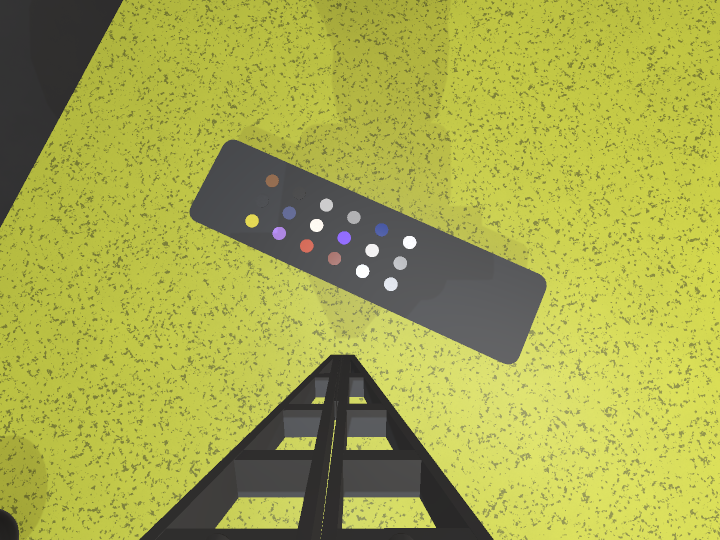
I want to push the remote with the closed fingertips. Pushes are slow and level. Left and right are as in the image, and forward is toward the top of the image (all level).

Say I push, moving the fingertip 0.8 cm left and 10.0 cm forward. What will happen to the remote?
It slides, and turns clockwise by about 30° (seen from above).
